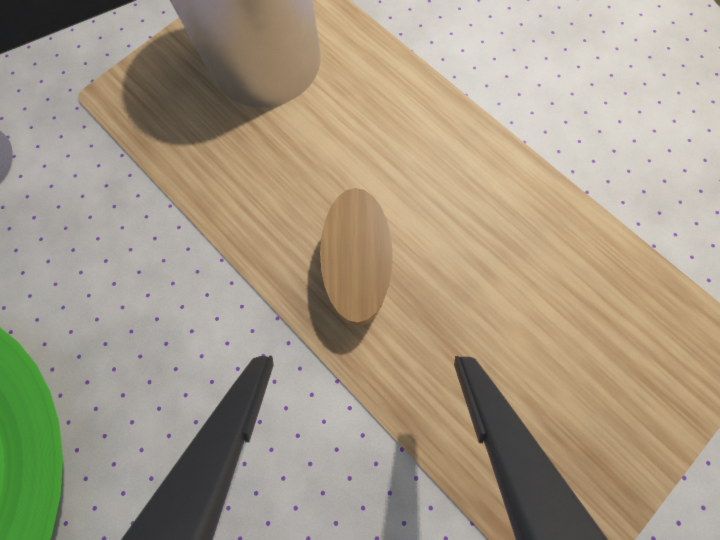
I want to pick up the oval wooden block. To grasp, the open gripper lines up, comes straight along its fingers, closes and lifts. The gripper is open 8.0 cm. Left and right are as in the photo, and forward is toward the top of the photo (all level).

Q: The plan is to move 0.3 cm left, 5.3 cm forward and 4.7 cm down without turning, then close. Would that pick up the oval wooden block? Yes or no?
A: Yes

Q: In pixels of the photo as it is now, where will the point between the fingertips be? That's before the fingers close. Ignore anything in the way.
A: [358, 267]

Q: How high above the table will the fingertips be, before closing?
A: 2.1 cm

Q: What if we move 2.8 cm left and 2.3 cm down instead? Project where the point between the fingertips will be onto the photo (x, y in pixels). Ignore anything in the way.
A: [308, 359]
